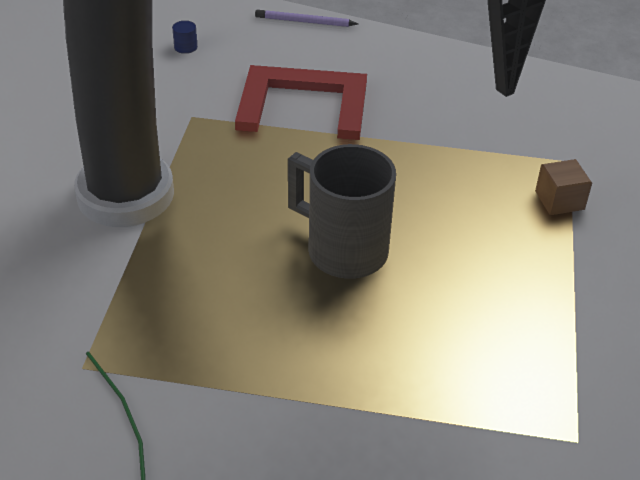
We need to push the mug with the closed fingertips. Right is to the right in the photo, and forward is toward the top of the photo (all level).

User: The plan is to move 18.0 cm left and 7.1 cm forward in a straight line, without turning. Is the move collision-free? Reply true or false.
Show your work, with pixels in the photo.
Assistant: Path of the gripper's tip: (504, 91) to (260, 34)
Height above the table: 20.0 cm to 20.0 cm
Nothing is in the way.
Answer: true
